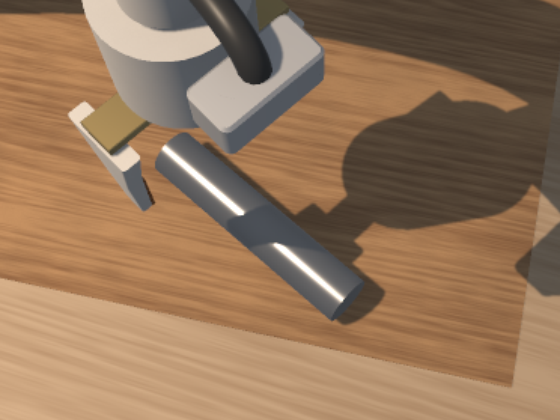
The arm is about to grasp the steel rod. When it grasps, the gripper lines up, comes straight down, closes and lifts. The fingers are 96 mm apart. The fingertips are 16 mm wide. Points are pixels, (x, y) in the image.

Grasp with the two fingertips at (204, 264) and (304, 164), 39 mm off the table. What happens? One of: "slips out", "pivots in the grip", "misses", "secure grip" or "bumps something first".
misses
